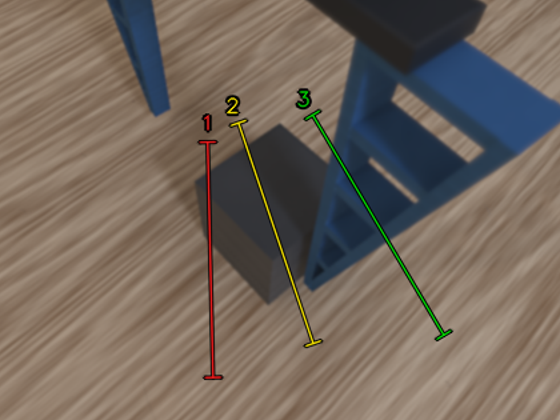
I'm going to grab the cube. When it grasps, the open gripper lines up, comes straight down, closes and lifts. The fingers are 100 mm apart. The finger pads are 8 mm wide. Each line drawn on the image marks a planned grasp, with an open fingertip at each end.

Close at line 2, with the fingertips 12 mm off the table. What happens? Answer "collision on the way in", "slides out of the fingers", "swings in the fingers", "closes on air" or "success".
success
